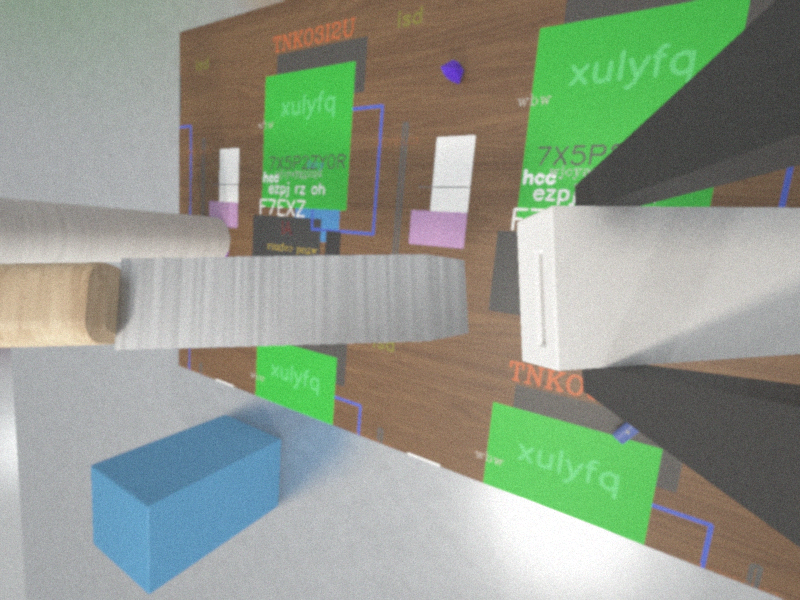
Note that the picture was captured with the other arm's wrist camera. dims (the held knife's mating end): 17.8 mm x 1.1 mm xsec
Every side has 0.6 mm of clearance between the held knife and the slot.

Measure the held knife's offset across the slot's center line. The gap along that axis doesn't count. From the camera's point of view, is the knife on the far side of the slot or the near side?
The far side
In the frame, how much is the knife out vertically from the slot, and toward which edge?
1.0 mm, toward the top edge
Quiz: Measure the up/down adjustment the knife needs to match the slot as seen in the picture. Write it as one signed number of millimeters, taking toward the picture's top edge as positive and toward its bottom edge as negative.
-1.0 mm
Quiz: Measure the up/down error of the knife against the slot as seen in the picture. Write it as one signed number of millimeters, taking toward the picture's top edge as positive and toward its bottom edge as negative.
+1.0 mm
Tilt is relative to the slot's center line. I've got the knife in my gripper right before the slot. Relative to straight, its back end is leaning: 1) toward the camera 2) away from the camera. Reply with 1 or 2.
2
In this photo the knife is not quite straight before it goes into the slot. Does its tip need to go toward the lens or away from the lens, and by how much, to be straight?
Away from the lens, 6°
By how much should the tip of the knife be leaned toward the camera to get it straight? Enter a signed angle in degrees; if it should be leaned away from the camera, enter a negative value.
-6°
